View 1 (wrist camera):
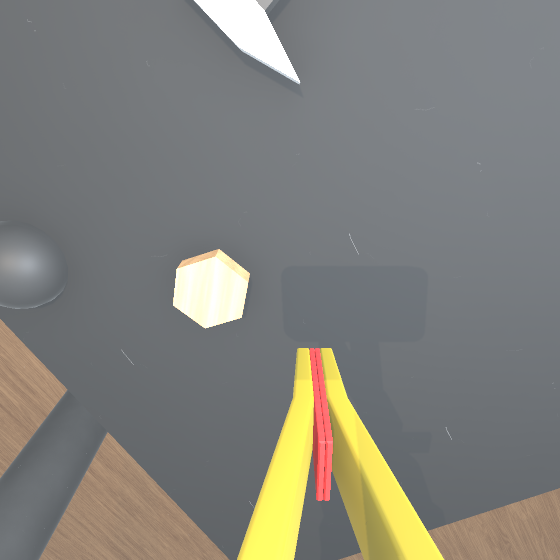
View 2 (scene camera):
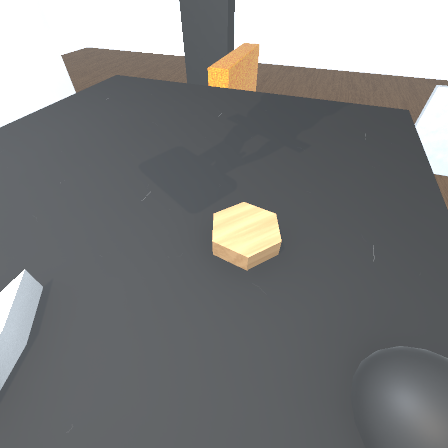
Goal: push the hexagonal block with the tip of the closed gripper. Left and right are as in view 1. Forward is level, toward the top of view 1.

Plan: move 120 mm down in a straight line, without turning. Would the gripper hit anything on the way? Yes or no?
No
